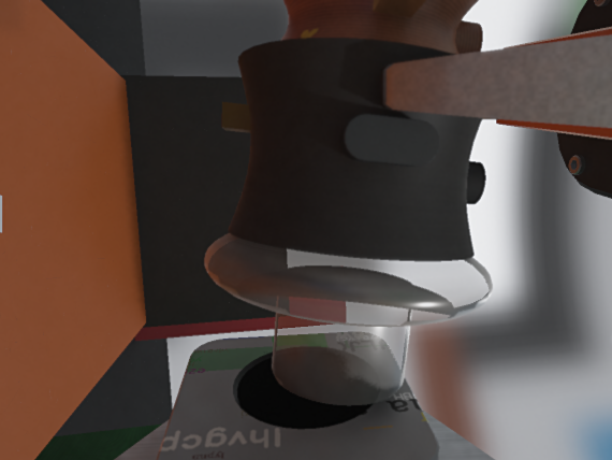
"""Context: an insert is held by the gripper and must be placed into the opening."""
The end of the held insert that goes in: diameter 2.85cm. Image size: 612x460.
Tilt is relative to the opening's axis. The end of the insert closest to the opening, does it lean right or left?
It leans left.
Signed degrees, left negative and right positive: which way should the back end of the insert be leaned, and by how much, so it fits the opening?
-5°
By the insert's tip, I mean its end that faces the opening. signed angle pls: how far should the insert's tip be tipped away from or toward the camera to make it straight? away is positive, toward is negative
+8°
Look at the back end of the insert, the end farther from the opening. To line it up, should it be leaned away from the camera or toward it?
Toward it
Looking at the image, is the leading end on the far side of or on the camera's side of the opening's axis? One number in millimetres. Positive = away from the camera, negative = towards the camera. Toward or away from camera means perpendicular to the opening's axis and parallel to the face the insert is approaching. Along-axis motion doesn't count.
-1.3
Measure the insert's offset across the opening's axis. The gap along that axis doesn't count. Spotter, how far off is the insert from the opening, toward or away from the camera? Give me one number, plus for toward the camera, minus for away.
+1.3 mm
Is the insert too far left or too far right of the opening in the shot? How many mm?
Right, 6.5 mm
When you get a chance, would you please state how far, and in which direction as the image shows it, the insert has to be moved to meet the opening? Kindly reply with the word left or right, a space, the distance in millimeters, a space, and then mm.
left 6.5 mm
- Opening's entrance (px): [307, 381]
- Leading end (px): [337, 375]
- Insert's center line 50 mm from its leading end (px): [360, 139]
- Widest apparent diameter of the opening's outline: 140 px
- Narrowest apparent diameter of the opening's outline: 78 px
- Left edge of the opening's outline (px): [237, 381]
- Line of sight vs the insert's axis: 67°
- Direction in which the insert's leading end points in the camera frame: [-0.09, 0.98, 0.15]
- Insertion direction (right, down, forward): [-0.01, 0.96, 0.28]
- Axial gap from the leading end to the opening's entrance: 2.3 mm
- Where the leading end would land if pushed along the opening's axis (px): [337, 384]
